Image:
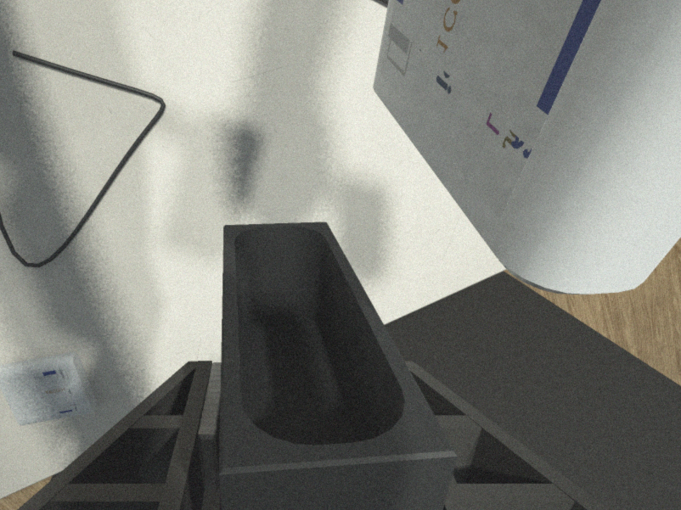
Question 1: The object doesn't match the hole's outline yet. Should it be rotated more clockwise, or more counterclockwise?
It should be rotated more clockwise.
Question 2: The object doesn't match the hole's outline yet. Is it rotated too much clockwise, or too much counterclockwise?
It's rotated too much counterclockwise.
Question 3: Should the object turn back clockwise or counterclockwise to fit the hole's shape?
clockwise
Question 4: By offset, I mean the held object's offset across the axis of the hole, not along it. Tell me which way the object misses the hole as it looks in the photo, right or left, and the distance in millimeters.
Right, 24.0 millimeters
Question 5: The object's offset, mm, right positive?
24.0 mm
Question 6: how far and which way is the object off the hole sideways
24.0 mm right
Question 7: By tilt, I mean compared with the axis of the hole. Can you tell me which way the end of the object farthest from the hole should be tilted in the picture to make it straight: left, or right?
Left
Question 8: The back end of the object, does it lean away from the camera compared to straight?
No
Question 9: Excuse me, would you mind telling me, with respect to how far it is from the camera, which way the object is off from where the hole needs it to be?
Too far from the camera
